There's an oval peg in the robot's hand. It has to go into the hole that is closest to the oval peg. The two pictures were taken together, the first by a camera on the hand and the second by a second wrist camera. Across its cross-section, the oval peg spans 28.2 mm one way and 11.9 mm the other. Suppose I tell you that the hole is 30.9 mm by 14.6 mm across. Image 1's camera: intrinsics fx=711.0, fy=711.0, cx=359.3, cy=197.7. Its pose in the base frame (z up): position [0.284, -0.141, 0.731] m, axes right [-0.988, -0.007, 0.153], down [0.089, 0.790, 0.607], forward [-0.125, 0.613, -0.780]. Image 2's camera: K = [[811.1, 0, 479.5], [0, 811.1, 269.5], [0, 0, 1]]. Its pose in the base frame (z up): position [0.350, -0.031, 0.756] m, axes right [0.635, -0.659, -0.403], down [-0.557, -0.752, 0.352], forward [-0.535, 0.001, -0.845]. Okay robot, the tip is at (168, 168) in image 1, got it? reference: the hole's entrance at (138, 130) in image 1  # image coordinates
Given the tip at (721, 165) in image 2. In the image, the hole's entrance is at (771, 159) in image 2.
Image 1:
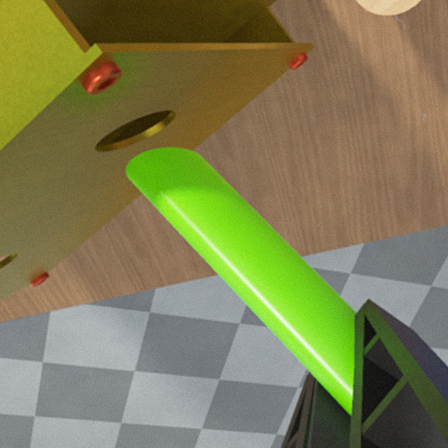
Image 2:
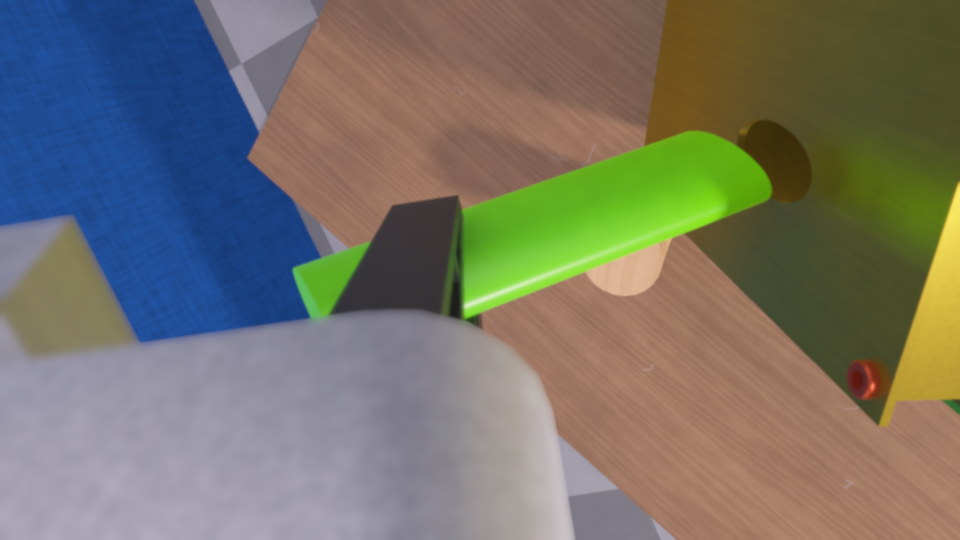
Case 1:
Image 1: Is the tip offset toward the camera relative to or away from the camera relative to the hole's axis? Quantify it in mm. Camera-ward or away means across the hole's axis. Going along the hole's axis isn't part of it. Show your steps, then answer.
Image 1: tip at (168, 168), hole at (138, 130)
Image 2: tip at (721, 165), hole at (771, 159)
Let g be the gap along the axis, d the offset away from image 1's camera, and s the offset to the right in image 1
s ≈ 0.1 mm
In image 1 it looks 10.6 mm out along the axis: 0.98 g + 0.21 d = 10.6
In image 2 it looks 1.5 mm across the axis (down is positive): -0.69 d + 0.72 s = 1.5
Solving: g = 11.3 mm, d = -2.1 mm
=> Toward, 2.1 mm
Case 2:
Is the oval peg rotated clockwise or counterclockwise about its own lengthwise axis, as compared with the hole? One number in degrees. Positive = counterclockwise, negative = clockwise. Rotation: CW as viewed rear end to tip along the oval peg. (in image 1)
-4
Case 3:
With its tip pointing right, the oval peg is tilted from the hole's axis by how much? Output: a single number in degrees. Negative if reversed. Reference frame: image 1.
-5
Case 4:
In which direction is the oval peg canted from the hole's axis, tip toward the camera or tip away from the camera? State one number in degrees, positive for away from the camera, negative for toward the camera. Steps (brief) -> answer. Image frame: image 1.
If it were straight, the oval peg would be seen about 81° from end-on
It's seen about 61° from end-on
Its rear end leans 81 - 61 = 20° toward the camera, so its tip points away from the camera
=> 20
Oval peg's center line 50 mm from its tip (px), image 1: (318, 324)
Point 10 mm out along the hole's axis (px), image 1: (165, 165)
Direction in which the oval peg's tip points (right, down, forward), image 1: [-0.70, -0.66, 0.28]
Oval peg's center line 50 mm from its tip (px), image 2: (497, 247)
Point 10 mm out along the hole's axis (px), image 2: (725, 158)
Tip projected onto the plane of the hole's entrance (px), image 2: (774, 167)
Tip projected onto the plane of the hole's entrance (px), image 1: (137, 128)
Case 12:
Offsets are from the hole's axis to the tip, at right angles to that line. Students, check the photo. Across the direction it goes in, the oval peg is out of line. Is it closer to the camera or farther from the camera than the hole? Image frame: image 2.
Closer
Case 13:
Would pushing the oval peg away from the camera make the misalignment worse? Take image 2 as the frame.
No
